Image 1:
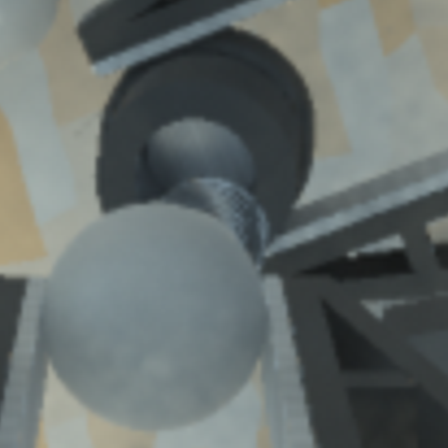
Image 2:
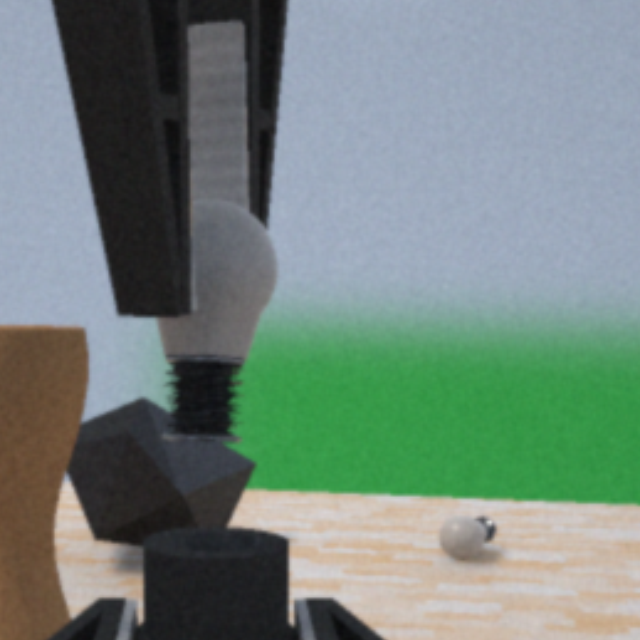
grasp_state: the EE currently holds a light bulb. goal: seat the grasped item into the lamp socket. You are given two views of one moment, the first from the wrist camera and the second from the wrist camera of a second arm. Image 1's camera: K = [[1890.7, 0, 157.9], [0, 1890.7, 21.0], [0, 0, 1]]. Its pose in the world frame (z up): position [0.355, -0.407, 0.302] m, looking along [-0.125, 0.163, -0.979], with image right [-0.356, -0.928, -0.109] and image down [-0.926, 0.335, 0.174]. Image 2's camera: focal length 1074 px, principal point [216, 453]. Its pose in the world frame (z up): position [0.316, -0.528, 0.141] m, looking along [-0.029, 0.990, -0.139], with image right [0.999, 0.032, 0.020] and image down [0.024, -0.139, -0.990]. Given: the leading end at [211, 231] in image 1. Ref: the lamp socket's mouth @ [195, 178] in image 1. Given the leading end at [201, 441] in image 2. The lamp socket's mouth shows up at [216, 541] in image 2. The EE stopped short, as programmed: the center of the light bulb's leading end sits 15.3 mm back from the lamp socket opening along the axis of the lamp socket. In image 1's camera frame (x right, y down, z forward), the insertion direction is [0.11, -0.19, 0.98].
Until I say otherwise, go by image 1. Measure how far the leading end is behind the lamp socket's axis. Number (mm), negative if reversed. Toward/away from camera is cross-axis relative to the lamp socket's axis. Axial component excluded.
0.2

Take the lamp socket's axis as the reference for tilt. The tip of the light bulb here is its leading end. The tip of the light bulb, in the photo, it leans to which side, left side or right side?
right

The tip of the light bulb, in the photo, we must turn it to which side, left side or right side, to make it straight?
left

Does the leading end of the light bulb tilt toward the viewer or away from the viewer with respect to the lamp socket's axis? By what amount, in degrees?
2.2° toward

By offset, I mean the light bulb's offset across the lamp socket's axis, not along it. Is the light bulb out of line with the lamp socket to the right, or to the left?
right

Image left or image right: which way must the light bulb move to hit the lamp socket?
Image left
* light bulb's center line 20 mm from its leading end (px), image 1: [166, 298]
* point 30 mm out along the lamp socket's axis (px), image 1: [167, 268]
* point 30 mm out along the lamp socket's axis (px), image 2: [216, 337]
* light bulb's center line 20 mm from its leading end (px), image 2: [208, 302]
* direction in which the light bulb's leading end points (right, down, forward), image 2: [-0.05, 1.00, 0.02]
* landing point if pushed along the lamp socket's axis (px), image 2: [201, 544]
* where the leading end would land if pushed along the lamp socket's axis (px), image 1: [222, 188]
